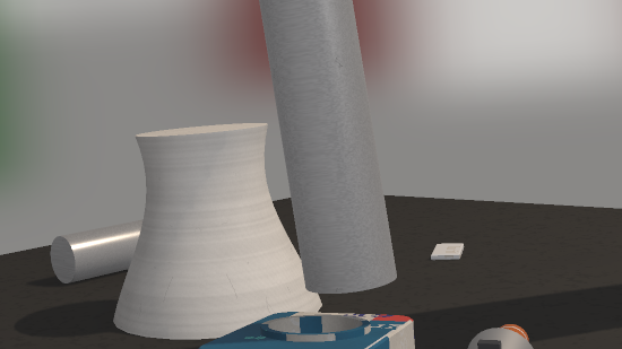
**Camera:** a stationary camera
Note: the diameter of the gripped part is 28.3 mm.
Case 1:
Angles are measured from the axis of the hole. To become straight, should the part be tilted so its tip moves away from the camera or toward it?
It should be tilted so its tip moves toward the camera.
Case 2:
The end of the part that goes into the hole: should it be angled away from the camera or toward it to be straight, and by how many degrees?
Toward the camera, 4.8°
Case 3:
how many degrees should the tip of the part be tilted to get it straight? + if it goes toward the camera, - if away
+4.8°
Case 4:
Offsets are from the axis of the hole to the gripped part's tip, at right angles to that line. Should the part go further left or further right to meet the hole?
left
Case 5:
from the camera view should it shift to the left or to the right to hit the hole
to the left
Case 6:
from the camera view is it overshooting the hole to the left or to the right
to the right
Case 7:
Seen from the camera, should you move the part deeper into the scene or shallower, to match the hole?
Shallower
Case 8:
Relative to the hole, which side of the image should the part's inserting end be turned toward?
Left
